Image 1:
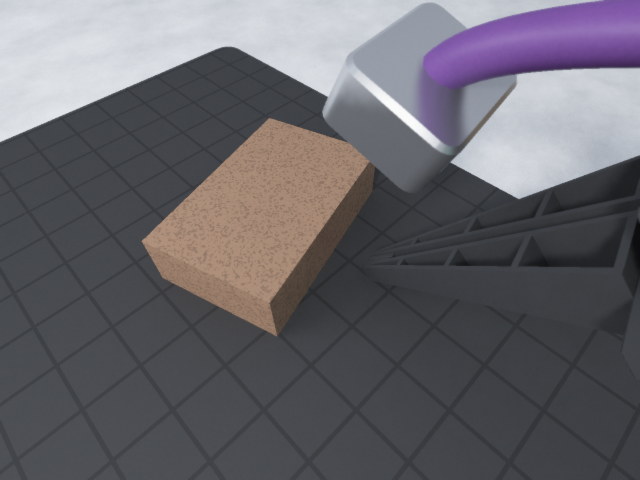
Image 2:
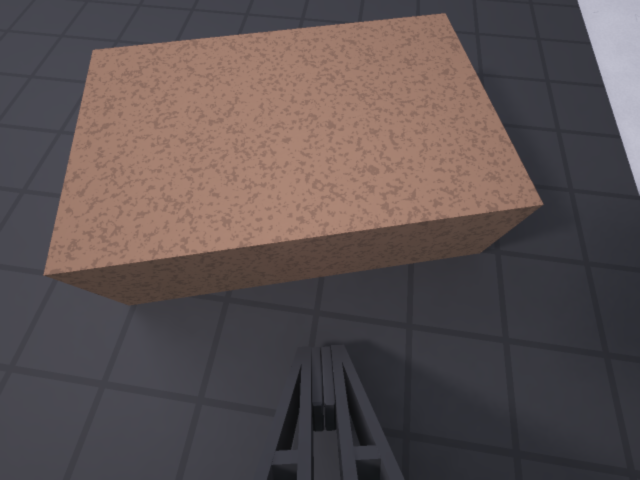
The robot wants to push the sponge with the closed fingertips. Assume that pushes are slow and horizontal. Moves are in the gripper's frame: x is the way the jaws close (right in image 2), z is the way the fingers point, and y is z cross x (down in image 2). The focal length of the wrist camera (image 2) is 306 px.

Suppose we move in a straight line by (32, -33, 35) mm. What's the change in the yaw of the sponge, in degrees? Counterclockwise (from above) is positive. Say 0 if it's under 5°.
21

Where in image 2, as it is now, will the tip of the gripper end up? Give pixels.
(412, 197)
